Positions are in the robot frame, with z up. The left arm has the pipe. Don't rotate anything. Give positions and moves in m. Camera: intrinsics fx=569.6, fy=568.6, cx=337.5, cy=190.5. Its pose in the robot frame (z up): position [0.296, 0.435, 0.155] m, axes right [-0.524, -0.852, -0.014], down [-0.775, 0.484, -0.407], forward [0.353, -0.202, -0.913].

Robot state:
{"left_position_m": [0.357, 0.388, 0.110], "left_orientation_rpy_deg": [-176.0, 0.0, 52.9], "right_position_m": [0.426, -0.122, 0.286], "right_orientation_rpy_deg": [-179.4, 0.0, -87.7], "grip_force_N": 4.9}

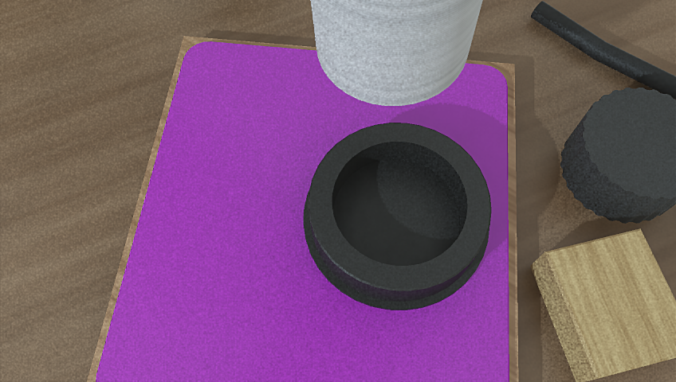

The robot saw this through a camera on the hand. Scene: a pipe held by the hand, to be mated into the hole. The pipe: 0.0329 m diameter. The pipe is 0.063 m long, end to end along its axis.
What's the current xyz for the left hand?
[0.357, 0.388, 0.110]
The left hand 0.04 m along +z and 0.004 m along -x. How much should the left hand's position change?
[-0.004, 0.000, 0.040]
